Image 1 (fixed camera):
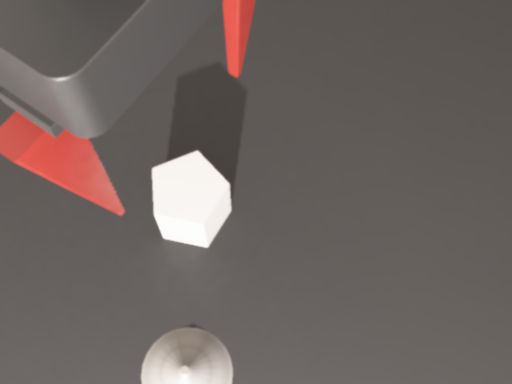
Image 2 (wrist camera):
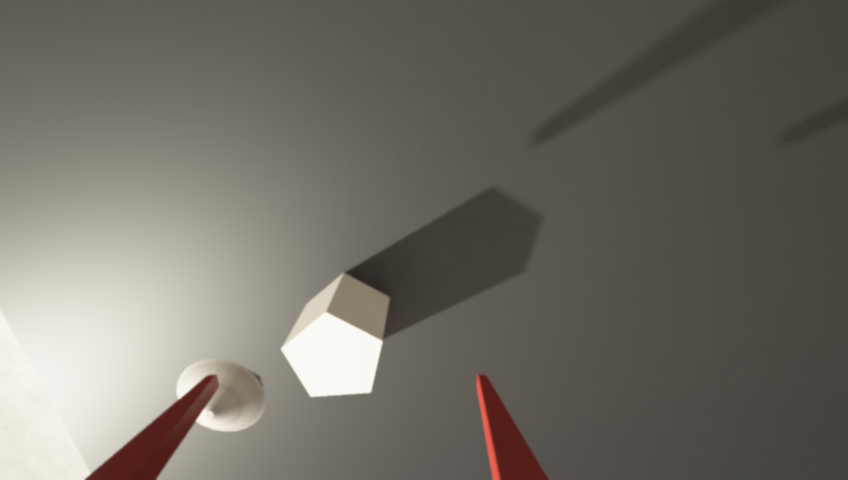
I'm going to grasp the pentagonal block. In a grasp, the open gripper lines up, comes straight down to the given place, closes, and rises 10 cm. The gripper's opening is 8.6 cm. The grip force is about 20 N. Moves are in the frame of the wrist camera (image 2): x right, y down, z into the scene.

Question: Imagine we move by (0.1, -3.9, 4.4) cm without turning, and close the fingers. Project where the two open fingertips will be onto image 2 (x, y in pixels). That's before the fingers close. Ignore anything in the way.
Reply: (268, 258) and (465, 258)

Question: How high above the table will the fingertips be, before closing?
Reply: 1.0 cm

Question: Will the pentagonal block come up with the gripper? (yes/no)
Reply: no
